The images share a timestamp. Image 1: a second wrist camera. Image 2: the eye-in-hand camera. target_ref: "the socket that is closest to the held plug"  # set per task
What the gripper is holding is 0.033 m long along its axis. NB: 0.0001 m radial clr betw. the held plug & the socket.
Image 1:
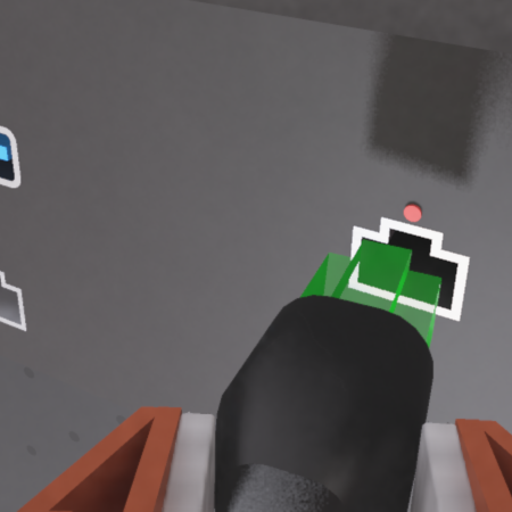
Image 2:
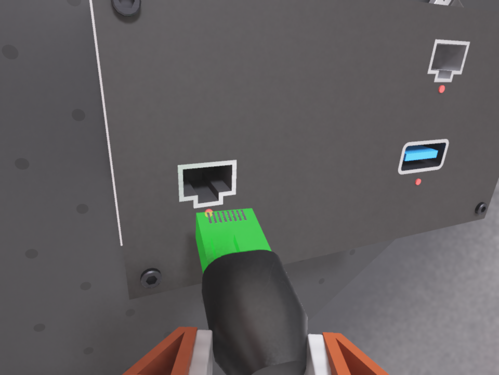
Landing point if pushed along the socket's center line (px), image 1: (411, 237)
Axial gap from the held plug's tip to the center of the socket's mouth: 12 mm
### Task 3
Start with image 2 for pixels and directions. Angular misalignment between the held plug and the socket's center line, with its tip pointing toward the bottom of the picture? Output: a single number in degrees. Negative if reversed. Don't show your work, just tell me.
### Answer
-10
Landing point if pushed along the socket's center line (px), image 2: (207, 200)
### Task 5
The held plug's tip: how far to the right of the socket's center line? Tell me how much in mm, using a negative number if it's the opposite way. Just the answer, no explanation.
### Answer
0
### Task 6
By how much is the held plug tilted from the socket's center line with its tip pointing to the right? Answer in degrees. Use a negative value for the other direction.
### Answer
+7
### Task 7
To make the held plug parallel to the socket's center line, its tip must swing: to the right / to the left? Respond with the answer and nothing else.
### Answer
Left
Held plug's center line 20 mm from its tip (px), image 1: (333, 405)
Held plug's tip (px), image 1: (380, 293)
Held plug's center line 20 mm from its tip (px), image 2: (248, 300)
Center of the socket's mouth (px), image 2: (208, 180)
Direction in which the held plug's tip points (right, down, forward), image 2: [-0.27, -0.55, 0.79]
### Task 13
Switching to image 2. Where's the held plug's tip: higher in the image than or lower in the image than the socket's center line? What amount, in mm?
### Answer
5 mm lower
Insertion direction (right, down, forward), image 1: [0.41, -0.34, 0.85]
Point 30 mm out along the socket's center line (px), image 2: (262, 247)
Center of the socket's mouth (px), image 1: (406, 272)
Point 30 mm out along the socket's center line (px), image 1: (305, 465)
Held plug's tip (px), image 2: (223, 222)
